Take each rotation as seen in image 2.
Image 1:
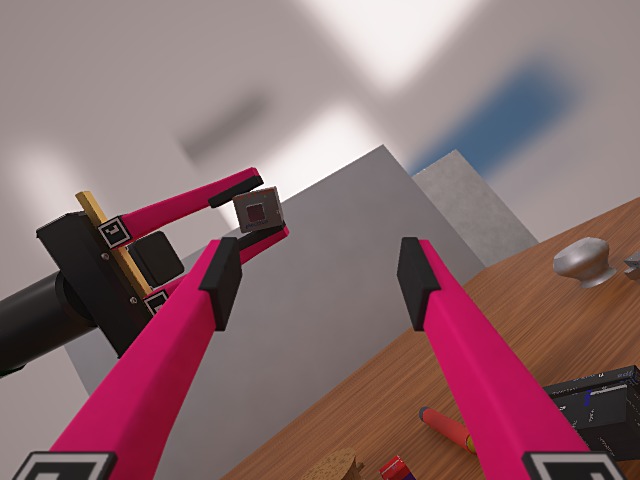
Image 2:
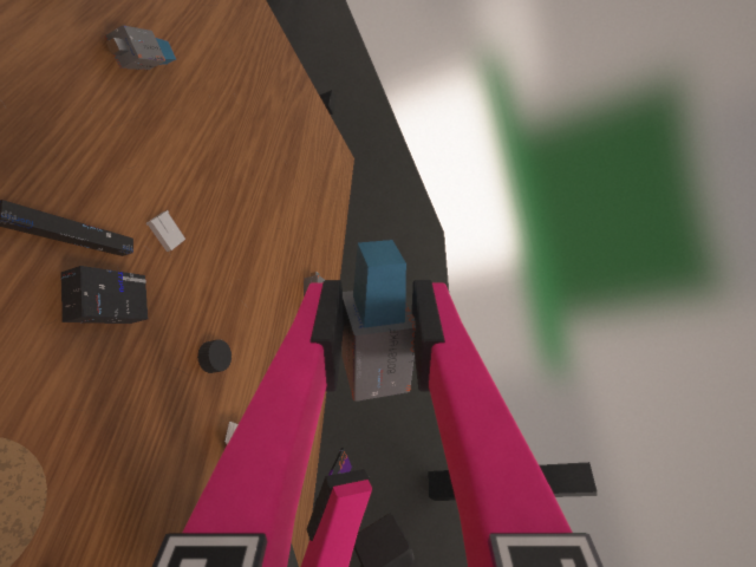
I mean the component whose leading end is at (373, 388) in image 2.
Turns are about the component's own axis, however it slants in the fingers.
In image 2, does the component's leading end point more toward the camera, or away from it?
away
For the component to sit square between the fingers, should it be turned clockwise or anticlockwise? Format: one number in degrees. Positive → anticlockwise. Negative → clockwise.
-14.3
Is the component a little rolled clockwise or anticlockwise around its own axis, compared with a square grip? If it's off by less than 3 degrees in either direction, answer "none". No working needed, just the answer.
anticlockwise
